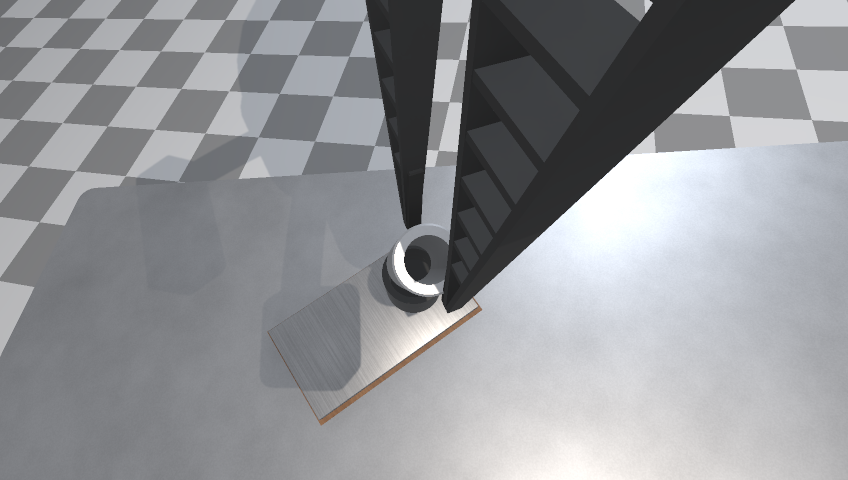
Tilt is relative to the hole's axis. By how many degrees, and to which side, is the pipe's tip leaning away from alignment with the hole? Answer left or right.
6 degrees, left

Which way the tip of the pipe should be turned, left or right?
It should be turned to the right.

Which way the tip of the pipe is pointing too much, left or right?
It points too much to the left.

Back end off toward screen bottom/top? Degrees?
Toward screen bottom, 13°
